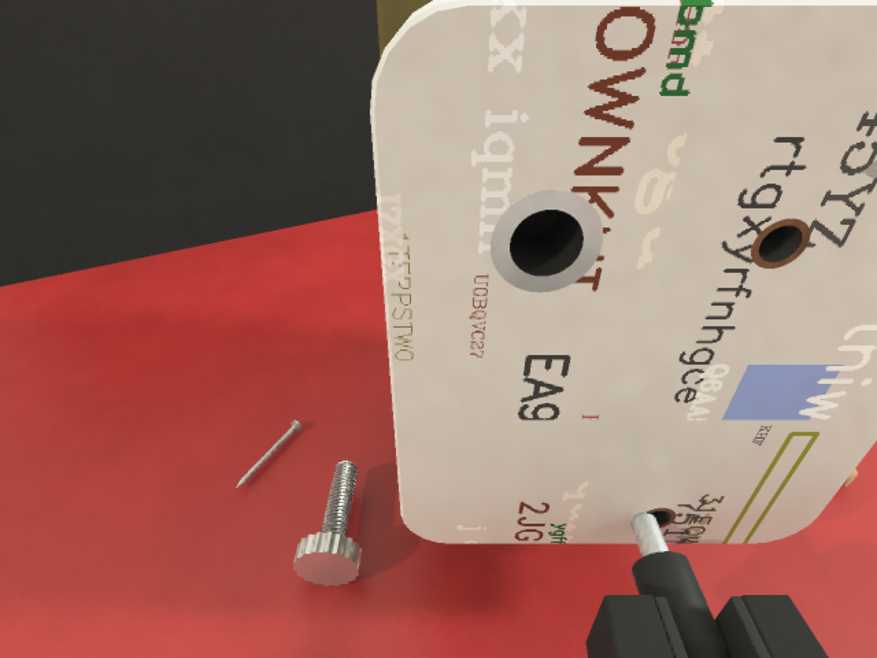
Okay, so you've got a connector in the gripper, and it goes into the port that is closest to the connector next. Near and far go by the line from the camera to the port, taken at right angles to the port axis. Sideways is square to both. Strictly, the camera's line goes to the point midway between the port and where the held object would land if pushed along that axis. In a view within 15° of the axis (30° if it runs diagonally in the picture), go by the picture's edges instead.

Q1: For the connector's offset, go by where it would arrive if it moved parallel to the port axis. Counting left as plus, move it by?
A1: -3 mm

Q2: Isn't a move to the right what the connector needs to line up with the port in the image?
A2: Yes

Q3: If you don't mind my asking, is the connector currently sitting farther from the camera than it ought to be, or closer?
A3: closer

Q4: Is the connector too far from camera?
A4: No

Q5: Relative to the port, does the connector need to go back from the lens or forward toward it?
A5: Back from the lens, 2 mm.
